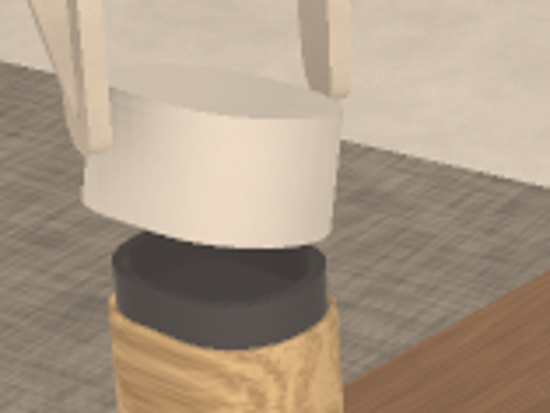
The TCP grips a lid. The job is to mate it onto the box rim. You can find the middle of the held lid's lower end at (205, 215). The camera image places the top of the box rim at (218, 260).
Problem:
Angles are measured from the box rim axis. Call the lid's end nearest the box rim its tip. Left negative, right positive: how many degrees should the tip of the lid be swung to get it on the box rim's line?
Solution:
10°
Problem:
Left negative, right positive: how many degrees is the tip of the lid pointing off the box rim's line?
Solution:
-10°
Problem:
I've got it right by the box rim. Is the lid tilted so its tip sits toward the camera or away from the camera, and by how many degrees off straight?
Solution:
Tip toward the camera, 11°
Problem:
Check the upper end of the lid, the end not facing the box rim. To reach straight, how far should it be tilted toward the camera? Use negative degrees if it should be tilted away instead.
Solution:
11°
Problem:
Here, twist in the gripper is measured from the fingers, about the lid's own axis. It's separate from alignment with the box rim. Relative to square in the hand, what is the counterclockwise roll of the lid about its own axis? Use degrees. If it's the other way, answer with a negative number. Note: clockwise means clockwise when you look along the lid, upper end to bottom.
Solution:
25
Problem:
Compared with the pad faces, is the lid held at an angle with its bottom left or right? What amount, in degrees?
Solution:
13° left
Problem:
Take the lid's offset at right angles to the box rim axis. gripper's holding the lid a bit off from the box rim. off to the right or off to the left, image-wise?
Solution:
to the left
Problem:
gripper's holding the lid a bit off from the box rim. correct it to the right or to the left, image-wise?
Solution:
to the right
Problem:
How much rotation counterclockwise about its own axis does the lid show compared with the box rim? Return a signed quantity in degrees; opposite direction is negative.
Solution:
2
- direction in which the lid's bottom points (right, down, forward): [-0.11, 0.97, 0.22]
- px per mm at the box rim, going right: 4.9
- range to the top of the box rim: 64.6 cm
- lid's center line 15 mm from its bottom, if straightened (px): (199, 148)
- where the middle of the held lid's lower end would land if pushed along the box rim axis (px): (208, 257)
